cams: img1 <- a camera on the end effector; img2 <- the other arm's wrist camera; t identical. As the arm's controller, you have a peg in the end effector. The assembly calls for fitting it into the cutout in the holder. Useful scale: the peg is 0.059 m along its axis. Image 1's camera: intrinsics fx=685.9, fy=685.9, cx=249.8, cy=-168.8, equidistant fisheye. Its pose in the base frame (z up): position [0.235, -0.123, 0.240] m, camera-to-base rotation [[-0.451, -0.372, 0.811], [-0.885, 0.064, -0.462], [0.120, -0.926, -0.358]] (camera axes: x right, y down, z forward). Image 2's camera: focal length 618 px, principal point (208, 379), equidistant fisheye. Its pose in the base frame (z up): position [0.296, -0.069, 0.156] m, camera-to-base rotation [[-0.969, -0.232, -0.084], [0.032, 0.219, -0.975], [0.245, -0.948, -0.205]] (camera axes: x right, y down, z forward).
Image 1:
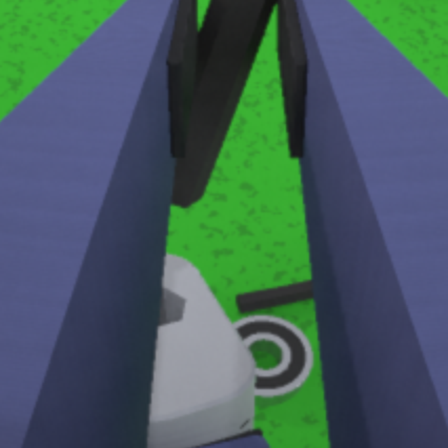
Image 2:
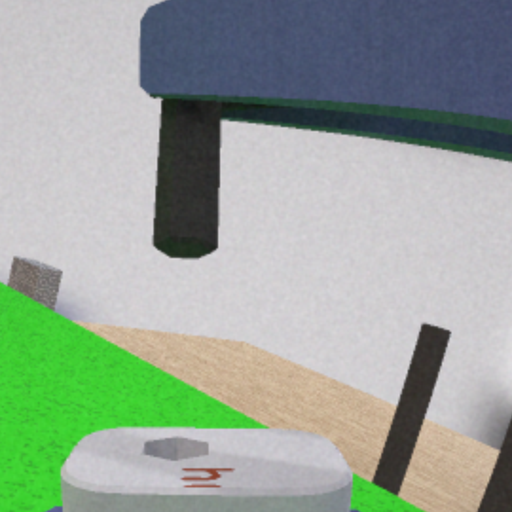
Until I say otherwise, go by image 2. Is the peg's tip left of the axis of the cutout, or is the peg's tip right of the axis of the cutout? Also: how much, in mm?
1 mm right
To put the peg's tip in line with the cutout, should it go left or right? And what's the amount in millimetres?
1 mm left
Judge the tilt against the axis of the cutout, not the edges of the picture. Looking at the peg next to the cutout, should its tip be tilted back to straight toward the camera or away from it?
Its tip should be tilted back away from the camera.
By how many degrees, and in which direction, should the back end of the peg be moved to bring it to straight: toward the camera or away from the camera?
20°, toward the camera
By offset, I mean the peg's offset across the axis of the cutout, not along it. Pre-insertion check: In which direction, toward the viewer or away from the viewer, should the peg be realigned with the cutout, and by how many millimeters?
Toward the viewer, 4 mm
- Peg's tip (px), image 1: (172, 193)
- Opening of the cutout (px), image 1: (158, 306)
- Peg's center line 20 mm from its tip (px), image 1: (213, 82)
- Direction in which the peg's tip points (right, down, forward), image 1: [-0.32, 0.95, 0.02]
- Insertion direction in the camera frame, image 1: [-0.01, 0.99, 0.16]
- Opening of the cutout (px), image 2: (175, 448)
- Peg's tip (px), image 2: (185, 251)
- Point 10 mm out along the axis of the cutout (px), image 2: (175, 376)
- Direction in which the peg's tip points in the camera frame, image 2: [-0.03, 0.99, -0.13]
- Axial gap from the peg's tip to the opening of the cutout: 26 mm
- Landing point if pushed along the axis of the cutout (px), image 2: (184, 440)
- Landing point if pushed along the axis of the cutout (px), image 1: (180, 305)
